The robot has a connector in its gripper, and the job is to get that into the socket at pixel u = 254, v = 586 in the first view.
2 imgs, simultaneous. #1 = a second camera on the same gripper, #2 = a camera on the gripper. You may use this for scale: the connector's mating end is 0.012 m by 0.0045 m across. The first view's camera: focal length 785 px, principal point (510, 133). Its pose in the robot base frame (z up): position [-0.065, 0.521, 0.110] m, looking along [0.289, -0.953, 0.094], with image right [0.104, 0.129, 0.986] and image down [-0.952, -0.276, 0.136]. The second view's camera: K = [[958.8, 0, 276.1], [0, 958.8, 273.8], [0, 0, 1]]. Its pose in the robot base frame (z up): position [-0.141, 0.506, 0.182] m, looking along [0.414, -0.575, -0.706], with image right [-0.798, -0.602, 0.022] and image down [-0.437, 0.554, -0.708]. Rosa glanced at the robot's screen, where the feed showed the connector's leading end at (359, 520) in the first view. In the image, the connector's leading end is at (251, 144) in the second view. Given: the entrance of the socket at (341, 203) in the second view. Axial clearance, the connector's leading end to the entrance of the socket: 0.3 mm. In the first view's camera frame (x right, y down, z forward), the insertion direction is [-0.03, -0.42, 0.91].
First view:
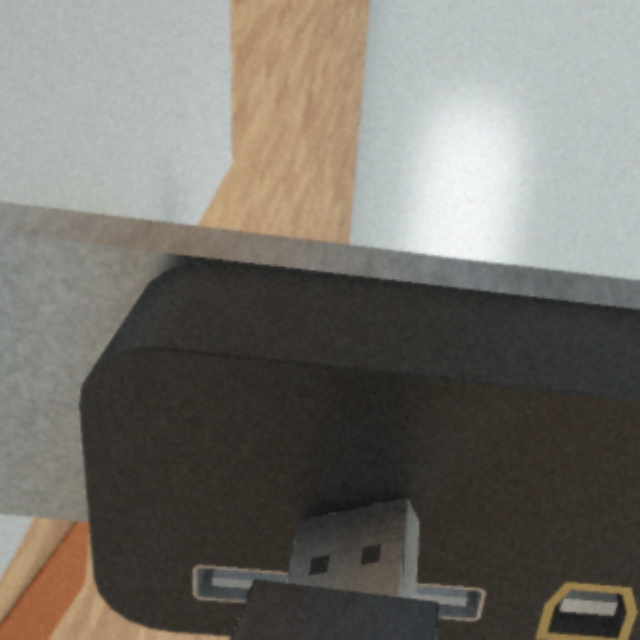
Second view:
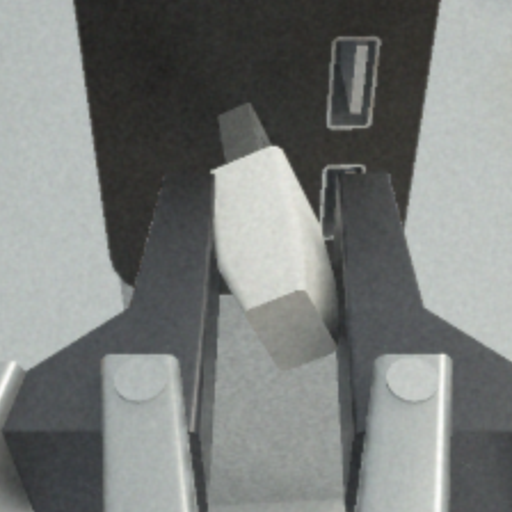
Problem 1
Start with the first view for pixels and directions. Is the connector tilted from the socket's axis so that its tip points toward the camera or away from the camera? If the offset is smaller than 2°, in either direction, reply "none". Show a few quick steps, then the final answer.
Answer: If it were straight, the connector would be seen about 51° from end-on
It's seen about 55° from end-on
Its back end leans 55 - 51 = 4° away from the camera, so its tip points toward the camera
Answer: Toward

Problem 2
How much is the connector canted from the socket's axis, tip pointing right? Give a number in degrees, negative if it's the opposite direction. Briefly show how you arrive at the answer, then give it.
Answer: Tip at (359, 520)
10 mm back along its center line: (347, 617)
If it were straight, that would be at (343, 612)
The difference has a component of 4.9 px right
At about 10.67 px/mm, that's 4.9 / 10.67 = 0.5 mm
Its back end leans asin(0.5 / 10) = 3° that way, so its tip points left
Answer: -3

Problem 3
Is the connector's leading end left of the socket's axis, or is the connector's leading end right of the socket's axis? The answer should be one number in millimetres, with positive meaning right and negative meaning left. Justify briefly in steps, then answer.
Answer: Tip at (359, 520), socket at (254, 586)
Gap along the axis ≈ 0.3 mm
Pushed straight in, it lands at (359, 517)
Its miss has a component of 87.7 px right
Scale that way ≈ 9.34 px/mm
Offset = 87.7 / 9.34 = 9.4 mm
Answer: +9.4

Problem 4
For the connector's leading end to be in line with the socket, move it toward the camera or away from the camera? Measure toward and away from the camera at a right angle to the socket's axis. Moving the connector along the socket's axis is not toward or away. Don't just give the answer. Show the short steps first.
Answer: The first view: tip at (359, 520), socket at (254, 586)
The second view: tip at (251, 144), socket at (341, 203)
Let g be the gap along the axis, d the offset away from the first view's camera, and s the offset to the right in the first view
s ≈ 9.4 mm
In the first view it looks -7.5 mm out along the axis: 0.83 g + 0.56 d - 0.03 s = -7.5
In the second view it looks -9.8 mm across the axis (right is positive): 0.95 d + 0.3 s = -9.8
Solving: g = 0.3 mm, d = -13.3 mm
Answer: Away

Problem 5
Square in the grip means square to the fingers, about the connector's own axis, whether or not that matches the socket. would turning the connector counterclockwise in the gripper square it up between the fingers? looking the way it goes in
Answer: no

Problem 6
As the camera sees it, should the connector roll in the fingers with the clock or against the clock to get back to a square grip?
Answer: with the clock

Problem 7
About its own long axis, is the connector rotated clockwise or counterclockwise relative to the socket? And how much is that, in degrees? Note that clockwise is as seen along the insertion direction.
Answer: Counterclockwise, 23°

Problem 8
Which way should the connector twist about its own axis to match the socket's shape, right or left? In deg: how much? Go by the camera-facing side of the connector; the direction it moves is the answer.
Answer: Right, 23°
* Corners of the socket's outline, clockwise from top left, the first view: (197, 567), (311, 576), (309, 605), (197, 596)
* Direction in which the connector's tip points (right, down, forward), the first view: [-0.06, -0.49, 0.87]
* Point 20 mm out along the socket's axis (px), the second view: (361, 310)
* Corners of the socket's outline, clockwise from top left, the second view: (326, 167), (363, 166), (355, 236), (321, 237)
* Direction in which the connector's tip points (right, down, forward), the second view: [-0.14, -0.67, 0.73]
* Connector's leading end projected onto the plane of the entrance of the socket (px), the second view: (251, 142)

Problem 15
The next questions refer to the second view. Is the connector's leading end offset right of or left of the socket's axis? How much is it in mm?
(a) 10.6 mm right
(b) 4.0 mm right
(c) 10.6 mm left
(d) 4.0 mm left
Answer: c
